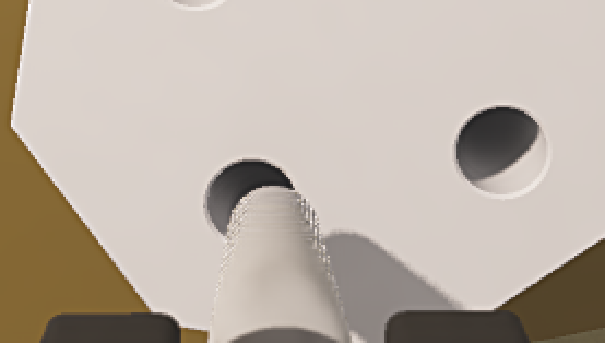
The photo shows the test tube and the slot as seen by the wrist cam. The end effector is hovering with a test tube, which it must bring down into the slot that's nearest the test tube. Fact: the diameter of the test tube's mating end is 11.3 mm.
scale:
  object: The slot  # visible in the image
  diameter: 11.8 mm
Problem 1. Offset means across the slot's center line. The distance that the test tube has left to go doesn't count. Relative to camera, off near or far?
Near

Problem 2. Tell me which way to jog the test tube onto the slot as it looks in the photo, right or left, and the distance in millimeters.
Left, 2.8 millimeters

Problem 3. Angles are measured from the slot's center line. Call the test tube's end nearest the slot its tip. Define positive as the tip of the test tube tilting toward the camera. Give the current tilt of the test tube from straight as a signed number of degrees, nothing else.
-16

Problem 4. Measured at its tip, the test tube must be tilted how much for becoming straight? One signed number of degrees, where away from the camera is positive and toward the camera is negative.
-16°
